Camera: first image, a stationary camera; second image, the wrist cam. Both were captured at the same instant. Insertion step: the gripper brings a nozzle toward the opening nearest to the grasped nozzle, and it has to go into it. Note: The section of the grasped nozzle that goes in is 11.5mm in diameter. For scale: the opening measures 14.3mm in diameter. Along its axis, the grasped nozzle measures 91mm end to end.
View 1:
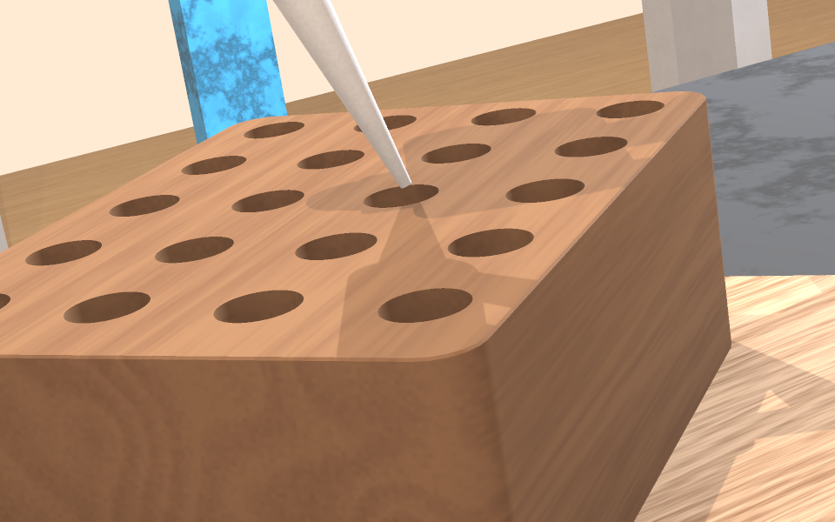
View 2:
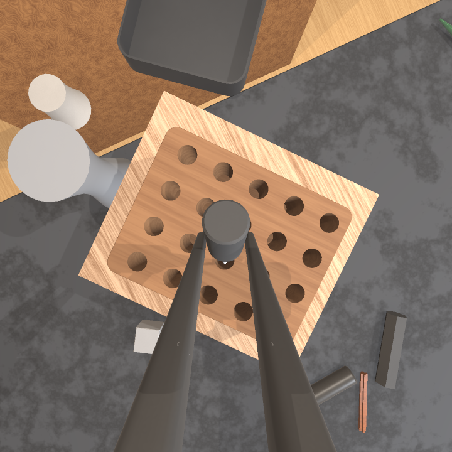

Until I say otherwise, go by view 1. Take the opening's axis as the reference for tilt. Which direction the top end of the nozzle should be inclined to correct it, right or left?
It should be inclined to the right.
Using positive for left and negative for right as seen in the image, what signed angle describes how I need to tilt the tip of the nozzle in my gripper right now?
19°
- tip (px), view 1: [406, 185]
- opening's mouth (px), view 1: [401, 195]
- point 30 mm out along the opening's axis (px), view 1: [375, 38]
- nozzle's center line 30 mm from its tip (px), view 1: [327, 44]
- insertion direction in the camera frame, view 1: [0.15, 0.94, 0.30]
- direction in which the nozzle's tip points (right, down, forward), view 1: [0.47, 0.84, 0.27]
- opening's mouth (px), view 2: [224, 259]
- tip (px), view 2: [224, 262]
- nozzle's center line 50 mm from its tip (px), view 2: [225, 245]
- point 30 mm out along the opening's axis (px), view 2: [224, 267]
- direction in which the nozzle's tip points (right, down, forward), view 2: [-0.01, 0.31, 0.95]
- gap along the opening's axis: 1.9 mm
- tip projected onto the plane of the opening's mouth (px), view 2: [224, 261]
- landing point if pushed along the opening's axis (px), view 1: [407, 194]
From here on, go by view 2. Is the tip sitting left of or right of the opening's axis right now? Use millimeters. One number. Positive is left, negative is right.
-0.1
